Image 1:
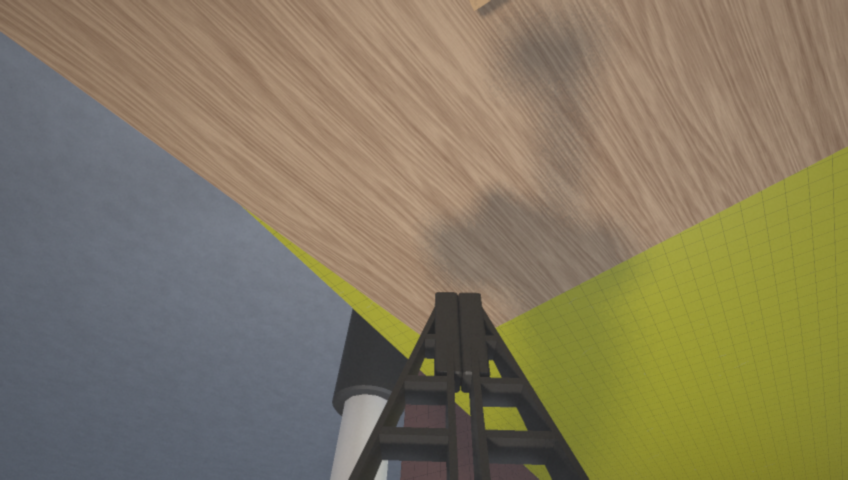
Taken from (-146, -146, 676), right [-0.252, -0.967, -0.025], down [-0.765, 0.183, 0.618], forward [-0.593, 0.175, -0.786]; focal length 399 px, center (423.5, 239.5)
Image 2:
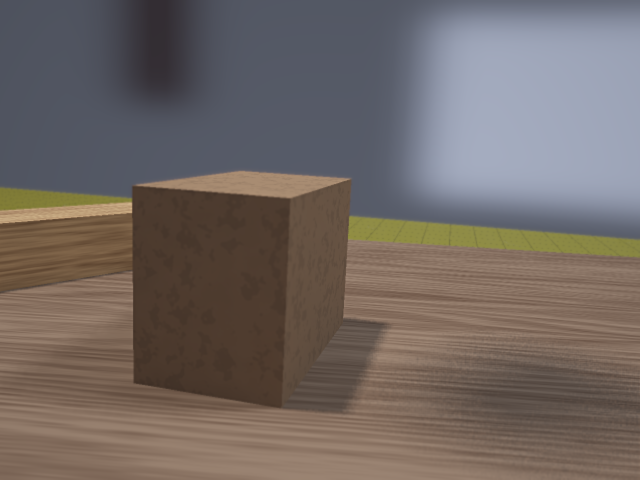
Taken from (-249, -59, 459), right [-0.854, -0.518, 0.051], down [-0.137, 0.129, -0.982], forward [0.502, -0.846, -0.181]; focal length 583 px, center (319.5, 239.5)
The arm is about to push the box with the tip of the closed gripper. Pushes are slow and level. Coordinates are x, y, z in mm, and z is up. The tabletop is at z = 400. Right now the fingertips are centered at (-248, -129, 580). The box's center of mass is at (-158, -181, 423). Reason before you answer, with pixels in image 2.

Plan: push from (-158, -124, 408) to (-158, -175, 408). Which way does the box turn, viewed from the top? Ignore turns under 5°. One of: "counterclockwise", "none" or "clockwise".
Center of mass: (257, 267)
Path: (73, 397) to (243, 326)
The line of the push goes through the center of mass.
That leaves almost no lever to turn it.
Answer: none
